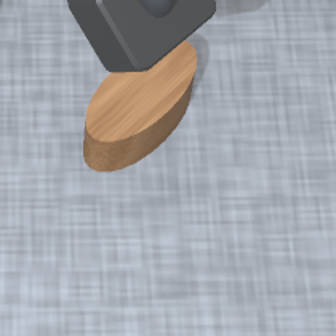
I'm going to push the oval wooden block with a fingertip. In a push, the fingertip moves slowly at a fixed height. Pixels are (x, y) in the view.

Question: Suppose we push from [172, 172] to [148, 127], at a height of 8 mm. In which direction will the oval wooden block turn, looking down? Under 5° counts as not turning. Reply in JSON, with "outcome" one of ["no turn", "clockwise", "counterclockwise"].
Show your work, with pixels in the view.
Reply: In the view, it goes mostly up.
The center of mass is at [139, 105]. Projected to the push's height, it's at [138, 112].
The push's line passes through the center of mass.
Pushing up, through the center of mass, slides it with almost no turn.
Answer: {"outcome": "no turn"}
